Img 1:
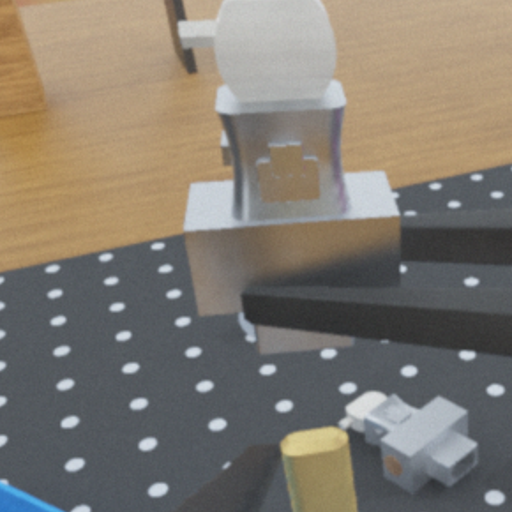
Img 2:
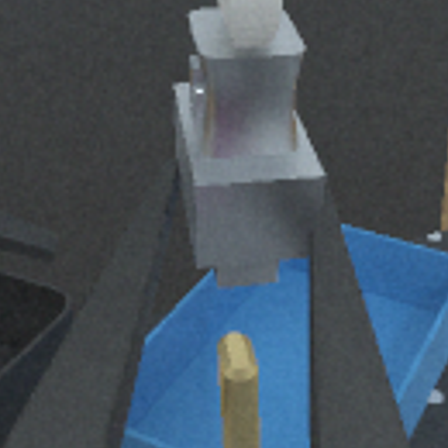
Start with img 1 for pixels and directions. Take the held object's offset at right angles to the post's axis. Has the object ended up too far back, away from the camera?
Yes
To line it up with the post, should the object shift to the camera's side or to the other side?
the camera's side
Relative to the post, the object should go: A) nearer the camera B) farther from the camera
A
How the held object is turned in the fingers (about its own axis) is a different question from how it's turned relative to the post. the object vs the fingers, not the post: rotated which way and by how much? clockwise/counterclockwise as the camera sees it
counterclockwise, 13°
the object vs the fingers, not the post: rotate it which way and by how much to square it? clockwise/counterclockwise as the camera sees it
clockwise, 13°
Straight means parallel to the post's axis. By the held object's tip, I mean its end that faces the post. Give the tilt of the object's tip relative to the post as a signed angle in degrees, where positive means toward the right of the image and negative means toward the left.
-3°
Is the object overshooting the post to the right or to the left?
right
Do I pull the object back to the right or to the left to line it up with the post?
left
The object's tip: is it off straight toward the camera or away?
Toward, by 2°.
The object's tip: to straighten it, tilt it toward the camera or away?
Away, by 2°.
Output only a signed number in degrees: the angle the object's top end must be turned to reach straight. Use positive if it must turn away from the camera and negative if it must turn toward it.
-2
